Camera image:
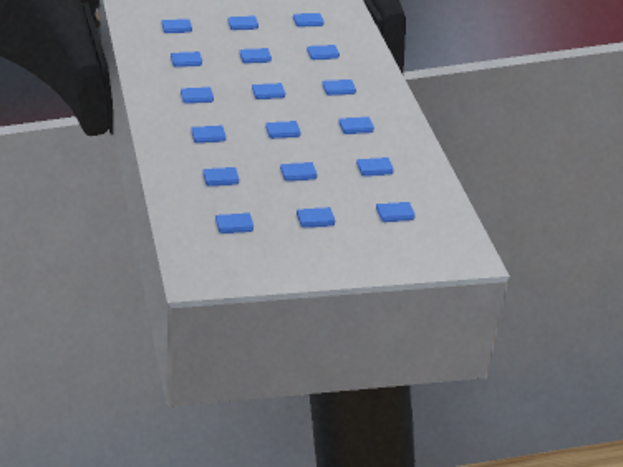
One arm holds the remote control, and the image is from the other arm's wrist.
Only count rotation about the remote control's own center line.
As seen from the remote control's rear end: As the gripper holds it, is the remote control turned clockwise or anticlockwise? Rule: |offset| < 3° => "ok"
anticlockwise
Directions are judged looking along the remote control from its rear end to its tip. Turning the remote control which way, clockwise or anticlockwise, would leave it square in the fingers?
clockwise
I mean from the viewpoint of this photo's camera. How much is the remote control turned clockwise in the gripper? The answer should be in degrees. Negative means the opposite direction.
5
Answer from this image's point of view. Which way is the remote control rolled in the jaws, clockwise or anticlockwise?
clockwise
